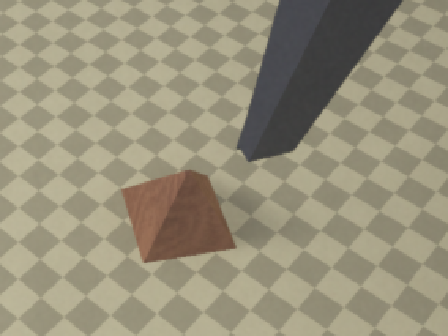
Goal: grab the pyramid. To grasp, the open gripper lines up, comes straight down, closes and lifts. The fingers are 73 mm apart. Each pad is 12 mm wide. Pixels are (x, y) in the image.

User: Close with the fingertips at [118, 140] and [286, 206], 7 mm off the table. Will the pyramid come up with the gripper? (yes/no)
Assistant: no
